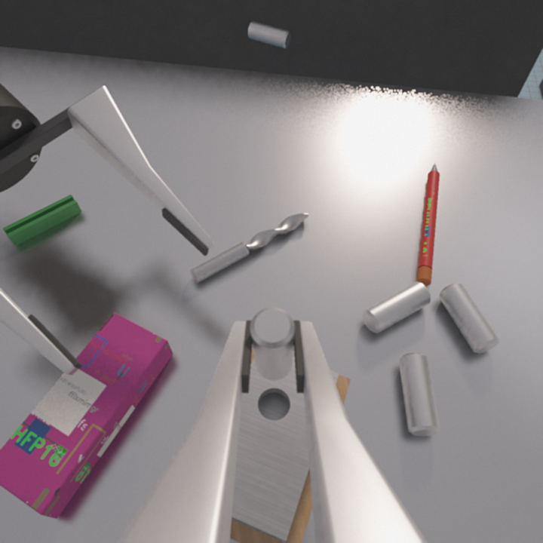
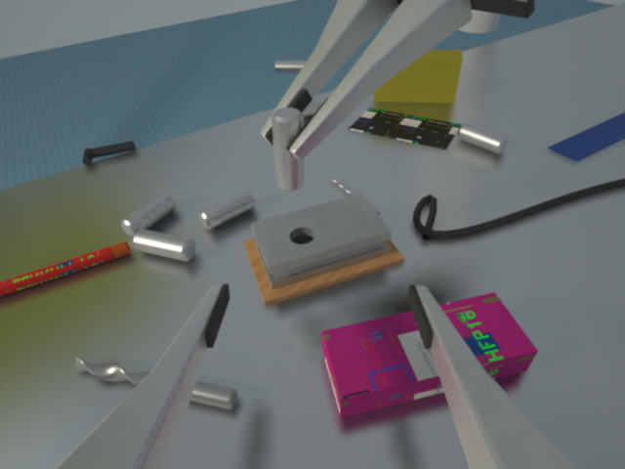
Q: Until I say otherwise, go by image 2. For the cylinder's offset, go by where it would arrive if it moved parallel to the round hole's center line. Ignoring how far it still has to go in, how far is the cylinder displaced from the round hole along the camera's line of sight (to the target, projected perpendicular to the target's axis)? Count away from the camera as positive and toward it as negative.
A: -2.8 mm
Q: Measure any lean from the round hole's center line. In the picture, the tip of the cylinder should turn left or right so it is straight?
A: right
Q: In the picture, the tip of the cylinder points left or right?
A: left
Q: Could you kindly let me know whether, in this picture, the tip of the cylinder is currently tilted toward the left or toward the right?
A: The tip is tilted toward the left.
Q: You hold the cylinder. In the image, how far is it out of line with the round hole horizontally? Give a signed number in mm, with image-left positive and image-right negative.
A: +3.9 mm
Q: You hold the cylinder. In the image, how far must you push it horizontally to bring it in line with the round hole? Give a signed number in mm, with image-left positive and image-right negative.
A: -3.9 mm
